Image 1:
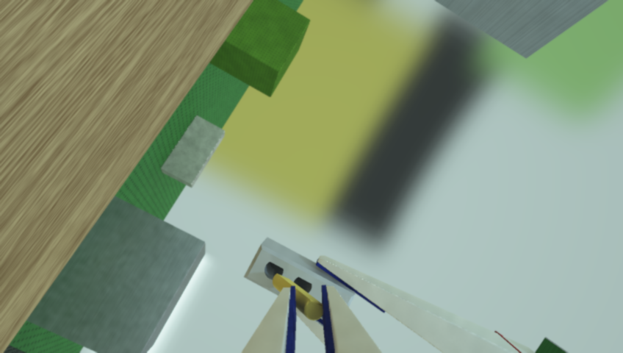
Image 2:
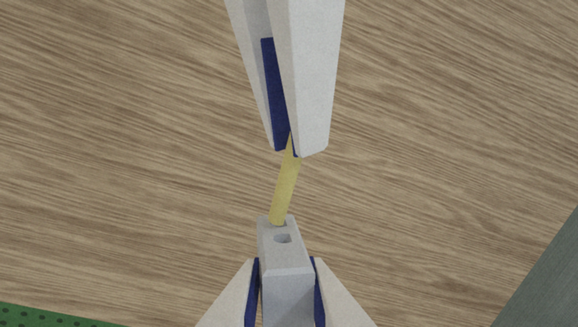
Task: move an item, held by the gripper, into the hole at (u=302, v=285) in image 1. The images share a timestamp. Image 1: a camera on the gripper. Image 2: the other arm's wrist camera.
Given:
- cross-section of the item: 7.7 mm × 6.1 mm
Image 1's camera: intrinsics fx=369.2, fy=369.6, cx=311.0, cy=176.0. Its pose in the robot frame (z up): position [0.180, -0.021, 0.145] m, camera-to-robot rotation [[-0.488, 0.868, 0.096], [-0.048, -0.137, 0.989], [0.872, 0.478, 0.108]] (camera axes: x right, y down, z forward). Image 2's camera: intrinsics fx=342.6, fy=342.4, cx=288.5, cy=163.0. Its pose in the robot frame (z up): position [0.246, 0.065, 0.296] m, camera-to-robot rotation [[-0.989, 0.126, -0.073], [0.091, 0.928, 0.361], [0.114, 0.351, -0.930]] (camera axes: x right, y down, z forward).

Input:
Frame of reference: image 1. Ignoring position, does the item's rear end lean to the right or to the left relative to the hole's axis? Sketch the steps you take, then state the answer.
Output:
Tip at [280, 280]
30 mm back along its center line: [303, 299]
If it were straight, that would be at [272, 302]
The difference has a component of 28.8 px to the right
At about 2.71 px/mm, that's 28.8 / 2.71 = 10.6 mm
Its rear end leans asin(10.6 / 30) = 21° that way, so its tip points to the left
So: Right
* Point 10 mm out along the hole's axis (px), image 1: [301, 292]
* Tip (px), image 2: [277, 220]
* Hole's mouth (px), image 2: [283, 238]
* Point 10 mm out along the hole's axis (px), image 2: [283, 213]
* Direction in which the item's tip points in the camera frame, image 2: [-0.23, 0.84, 0.50]
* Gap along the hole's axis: 3.4 mm
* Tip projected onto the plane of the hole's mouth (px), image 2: [277, 227]
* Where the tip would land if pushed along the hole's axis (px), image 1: [281, 278]
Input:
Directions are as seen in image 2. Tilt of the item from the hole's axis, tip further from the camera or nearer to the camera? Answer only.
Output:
Further
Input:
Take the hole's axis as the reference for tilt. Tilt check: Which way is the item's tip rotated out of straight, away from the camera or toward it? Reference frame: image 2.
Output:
The tip is rotated 18° away from the camera.
